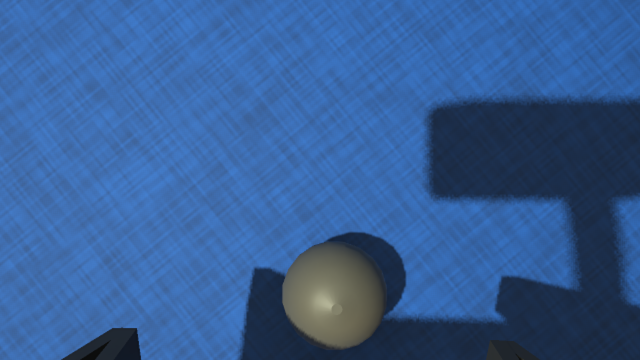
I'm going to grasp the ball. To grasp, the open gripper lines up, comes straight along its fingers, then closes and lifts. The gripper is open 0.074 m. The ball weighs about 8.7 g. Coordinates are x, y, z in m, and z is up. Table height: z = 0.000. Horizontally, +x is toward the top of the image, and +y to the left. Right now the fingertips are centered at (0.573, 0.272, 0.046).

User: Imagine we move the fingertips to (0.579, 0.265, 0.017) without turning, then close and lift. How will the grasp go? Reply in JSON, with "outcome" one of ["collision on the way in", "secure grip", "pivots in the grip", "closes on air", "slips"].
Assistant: {"outcome": "secure grip"}

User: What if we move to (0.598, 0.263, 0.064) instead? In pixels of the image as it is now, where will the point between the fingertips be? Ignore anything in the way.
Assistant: (359, 250)
